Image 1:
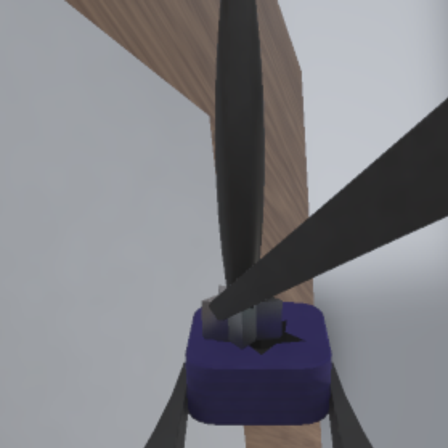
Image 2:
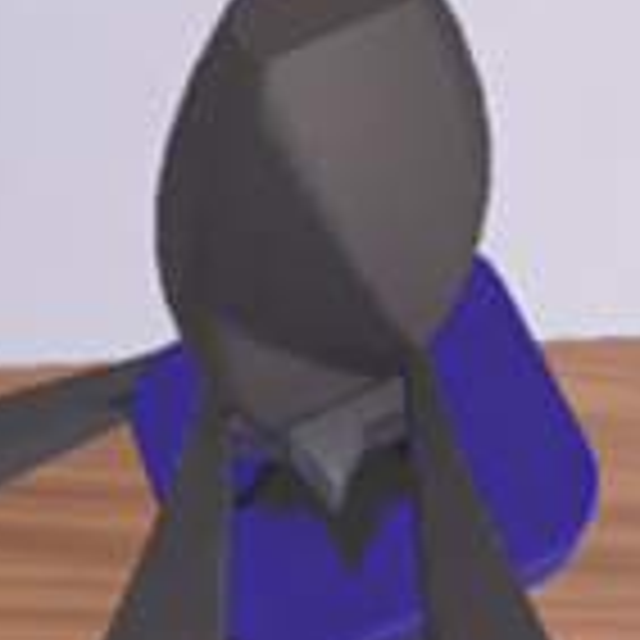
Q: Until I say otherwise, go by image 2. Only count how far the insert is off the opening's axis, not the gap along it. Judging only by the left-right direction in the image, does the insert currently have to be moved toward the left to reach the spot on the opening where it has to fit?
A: No
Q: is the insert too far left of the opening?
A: yes
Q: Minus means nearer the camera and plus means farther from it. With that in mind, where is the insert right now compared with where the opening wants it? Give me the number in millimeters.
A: +4.4 mm
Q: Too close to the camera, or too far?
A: Too far.
